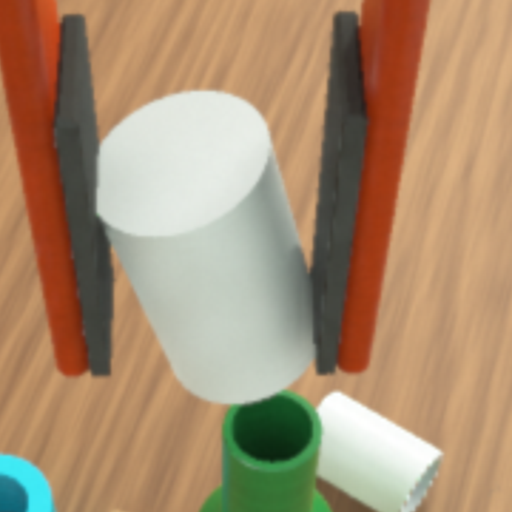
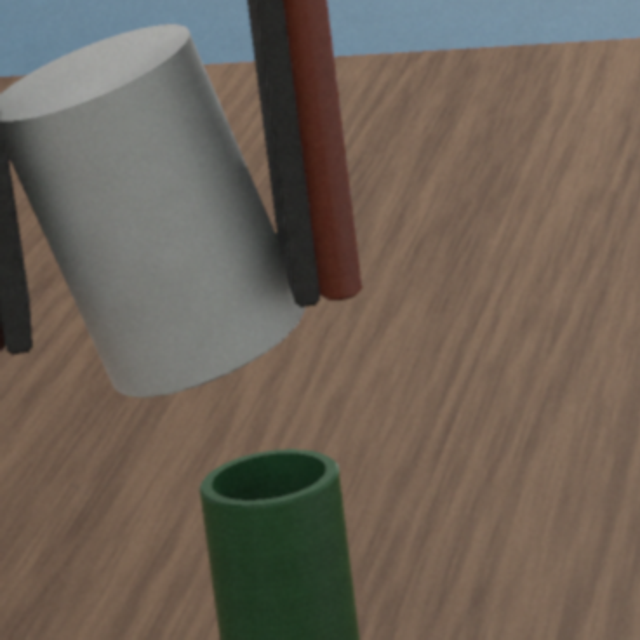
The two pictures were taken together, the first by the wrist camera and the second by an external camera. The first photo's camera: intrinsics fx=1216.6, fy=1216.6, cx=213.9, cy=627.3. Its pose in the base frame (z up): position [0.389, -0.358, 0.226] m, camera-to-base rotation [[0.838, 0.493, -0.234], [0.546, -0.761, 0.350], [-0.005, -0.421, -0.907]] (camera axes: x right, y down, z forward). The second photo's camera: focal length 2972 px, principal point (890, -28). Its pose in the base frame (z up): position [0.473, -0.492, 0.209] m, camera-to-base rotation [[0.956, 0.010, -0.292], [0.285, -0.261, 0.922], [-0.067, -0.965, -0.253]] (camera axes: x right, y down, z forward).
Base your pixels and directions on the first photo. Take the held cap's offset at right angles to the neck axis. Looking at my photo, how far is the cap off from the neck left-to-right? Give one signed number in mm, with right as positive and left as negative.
-3.4 mm

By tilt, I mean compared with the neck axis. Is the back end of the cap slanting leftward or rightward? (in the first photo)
It slants leftward.

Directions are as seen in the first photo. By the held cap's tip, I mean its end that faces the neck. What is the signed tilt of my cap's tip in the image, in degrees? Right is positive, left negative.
14.9°

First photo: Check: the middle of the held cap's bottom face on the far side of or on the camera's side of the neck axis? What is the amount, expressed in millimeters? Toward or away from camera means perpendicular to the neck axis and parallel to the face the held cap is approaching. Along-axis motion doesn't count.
3.8 mm to the far side

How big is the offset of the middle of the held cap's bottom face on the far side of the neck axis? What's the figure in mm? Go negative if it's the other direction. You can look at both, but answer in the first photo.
3.8
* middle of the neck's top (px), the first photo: (272, 427)
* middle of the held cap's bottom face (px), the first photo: (245, 339)
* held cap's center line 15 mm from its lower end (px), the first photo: (209, 244)
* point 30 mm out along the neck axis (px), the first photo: (284, 243)
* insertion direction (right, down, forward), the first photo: [0.01, 0.42, 0.91]
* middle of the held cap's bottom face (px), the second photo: (210, 344)
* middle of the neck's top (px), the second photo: (269, 476)
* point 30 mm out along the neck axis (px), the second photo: (225, 135)
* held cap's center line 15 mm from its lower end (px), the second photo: (141, 188)
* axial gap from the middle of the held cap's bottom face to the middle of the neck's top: 10.9 mm
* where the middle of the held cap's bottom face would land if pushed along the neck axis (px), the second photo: (226, 464)
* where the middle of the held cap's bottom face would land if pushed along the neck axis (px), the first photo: (244, 399)

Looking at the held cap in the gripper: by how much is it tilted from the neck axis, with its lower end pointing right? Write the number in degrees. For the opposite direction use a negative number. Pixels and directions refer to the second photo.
14.9

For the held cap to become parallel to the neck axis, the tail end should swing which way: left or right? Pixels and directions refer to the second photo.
right

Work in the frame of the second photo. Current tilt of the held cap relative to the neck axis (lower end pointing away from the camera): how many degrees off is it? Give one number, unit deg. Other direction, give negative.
0.1

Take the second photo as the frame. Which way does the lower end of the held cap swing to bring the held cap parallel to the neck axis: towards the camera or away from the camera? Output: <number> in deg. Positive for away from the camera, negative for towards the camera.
-0.1
